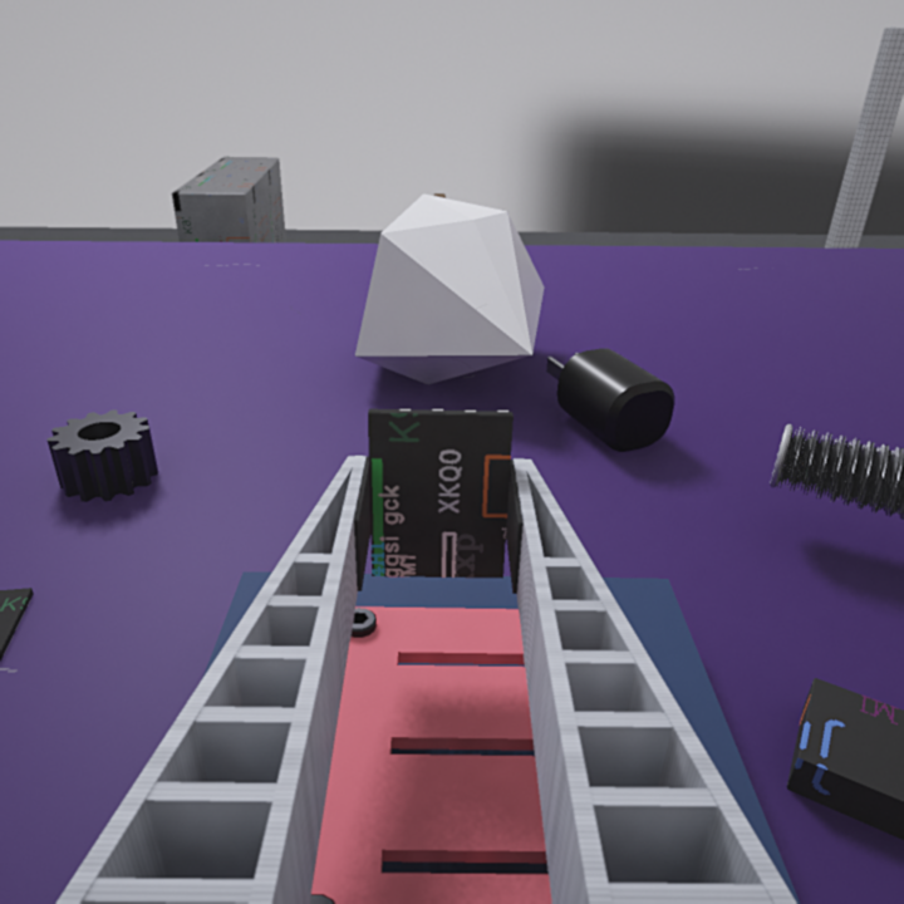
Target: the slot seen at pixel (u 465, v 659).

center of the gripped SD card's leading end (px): (437, 574)
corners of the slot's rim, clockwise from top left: (398, 651), (531, 653), (533, 667), (396, 665)
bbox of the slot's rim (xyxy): [396, 651, 533, 667]
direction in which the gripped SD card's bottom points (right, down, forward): [-0.02, 0.91, 0.41]
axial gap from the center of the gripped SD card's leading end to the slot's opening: 15 mm
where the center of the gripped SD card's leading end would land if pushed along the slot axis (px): (436, 636)
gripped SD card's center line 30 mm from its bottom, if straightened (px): (440, 430)

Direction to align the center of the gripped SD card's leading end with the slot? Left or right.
right

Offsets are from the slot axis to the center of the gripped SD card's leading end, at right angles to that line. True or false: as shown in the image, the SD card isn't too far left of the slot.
False

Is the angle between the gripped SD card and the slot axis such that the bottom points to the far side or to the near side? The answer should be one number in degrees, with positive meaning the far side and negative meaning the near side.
-5

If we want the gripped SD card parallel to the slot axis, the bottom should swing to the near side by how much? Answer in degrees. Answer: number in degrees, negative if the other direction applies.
-5

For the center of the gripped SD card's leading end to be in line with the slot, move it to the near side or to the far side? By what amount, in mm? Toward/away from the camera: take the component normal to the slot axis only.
near side, 6 mm
